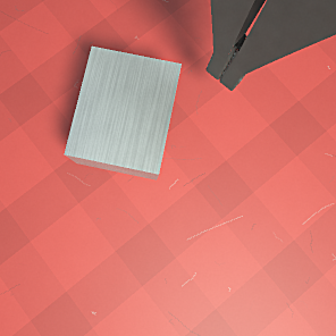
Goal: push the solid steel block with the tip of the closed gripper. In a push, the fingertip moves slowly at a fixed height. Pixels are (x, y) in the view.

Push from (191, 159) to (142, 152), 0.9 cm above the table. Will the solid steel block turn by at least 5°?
Yes.
